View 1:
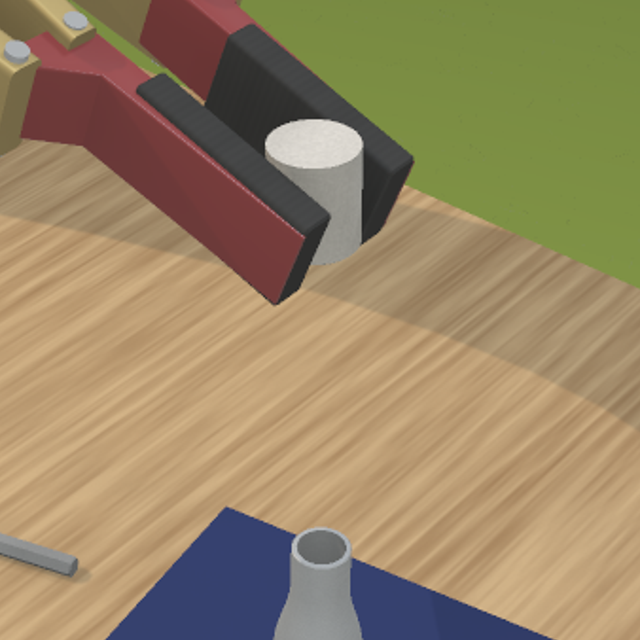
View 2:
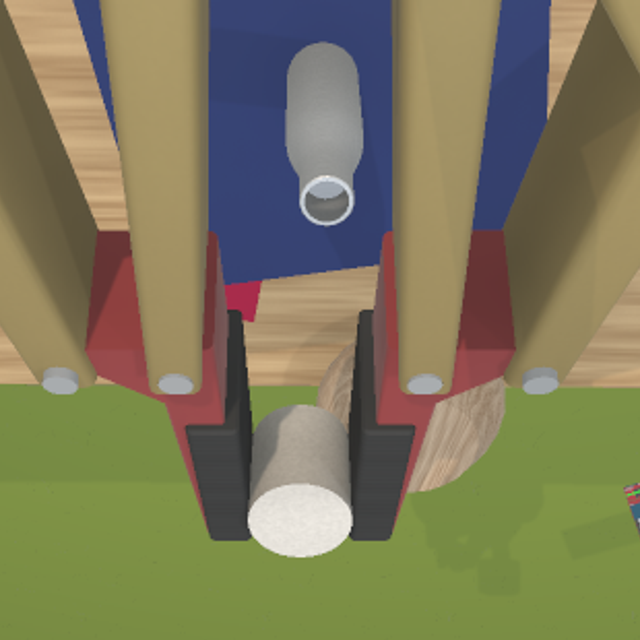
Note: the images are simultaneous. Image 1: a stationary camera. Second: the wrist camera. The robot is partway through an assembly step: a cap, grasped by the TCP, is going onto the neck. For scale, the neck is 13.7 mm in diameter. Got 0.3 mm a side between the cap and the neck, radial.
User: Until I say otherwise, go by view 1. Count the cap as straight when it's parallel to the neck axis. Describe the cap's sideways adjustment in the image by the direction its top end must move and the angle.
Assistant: Right, 2°

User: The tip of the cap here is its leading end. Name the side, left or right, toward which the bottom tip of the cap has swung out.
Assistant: right

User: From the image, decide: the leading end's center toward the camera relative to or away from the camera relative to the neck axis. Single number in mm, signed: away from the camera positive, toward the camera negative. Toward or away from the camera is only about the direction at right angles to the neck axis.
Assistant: -5.5

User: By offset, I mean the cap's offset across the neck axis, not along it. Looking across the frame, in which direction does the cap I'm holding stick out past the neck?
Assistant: To the left.

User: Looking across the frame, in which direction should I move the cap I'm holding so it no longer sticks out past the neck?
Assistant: To the right.
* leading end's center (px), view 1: (314, 240)
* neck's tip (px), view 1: (321, 547)
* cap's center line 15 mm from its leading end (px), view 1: (314, 173)
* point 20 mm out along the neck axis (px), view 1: (324, 480)
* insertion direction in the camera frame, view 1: [-0.04, 0.78, 0.63]
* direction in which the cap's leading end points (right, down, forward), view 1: [-0.01, 0.79, 0.61]
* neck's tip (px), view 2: (326, 201)
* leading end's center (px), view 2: (300, 441)
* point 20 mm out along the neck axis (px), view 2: (328, 245)
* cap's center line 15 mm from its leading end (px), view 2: (300, 496)
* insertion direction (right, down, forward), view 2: [0.00, -0.73, 0.69]
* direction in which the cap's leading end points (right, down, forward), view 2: [0.00, -0.70, 0.71]
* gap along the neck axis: 87.1 mm
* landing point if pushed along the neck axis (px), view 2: (300, 203)
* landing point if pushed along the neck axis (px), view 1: (305, 563)

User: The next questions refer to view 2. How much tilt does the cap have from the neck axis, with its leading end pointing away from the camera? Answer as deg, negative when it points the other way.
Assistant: 2
